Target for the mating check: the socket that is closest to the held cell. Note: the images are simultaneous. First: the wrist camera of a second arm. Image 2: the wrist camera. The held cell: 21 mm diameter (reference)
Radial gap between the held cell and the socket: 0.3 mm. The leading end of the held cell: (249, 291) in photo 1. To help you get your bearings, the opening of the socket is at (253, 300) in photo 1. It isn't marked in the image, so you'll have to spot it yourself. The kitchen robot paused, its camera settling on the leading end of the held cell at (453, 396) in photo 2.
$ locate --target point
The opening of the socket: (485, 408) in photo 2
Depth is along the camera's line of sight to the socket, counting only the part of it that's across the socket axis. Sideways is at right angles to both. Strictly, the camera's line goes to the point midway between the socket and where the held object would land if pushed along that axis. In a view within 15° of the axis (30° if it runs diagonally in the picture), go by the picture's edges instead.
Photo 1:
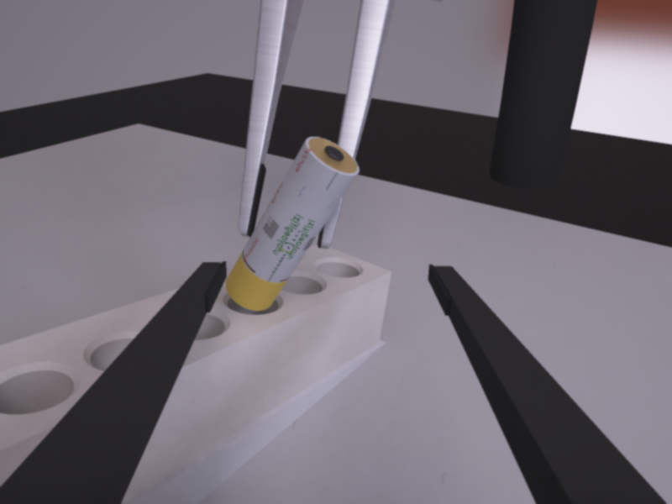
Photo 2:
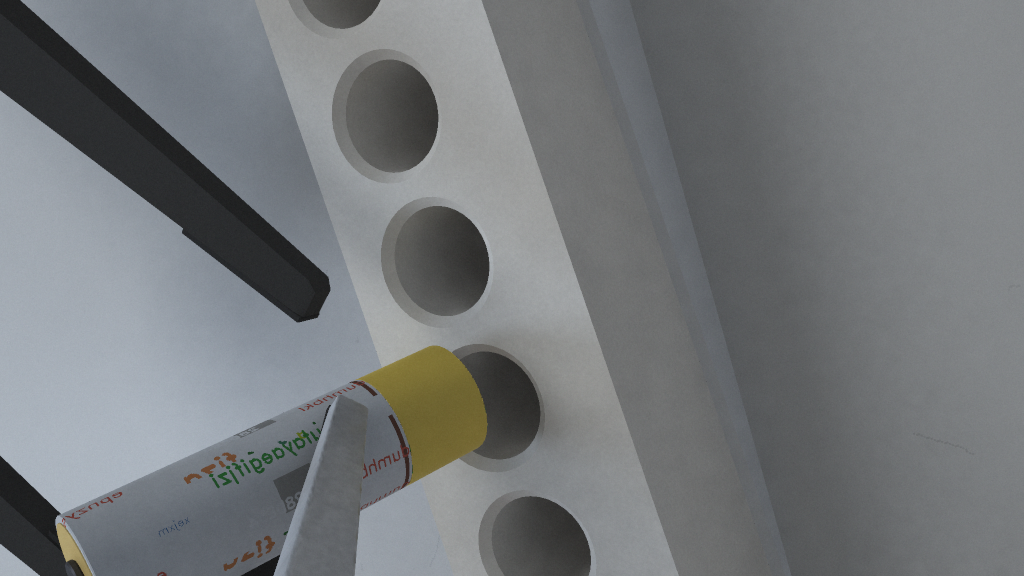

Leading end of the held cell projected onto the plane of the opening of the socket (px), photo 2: (470, 388)
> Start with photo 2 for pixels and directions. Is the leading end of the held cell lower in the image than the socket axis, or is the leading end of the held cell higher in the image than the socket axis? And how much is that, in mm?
Higher, 4.8 mm
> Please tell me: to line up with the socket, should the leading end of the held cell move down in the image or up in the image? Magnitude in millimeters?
Down, 4.8 mm
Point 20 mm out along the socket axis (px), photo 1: (256, 256)
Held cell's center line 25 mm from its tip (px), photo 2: (339, 453)
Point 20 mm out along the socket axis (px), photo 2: (429, 439)
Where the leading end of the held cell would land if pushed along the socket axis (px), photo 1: (248, 305)
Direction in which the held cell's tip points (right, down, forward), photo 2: [0.77, -0.34, 0.55]
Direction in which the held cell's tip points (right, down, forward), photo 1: [-0.49, 0.70, 0.51]
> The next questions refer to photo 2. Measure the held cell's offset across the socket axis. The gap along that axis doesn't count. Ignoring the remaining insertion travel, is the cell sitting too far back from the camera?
Yes.
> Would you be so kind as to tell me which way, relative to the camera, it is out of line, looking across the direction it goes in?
Away from the camera
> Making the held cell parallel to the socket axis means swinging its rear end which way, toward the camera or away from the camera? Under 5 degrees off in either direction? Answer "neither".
Toward
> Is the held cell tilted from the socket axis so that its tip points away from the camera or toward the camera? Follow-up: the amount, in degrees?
Toward, 27 degrees
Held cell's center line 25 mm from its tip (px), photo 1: (275, 248)
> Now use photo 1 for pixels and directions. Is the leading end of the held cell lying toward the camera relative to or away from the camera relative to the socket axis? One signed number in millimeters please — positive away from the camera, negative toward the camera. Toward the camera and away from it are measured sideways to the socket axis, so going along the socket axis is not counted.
-4.5
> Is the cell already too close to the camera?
Yes
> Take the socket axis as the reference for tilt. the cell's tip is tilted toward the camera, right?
no
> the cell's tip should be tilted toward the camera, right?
yes
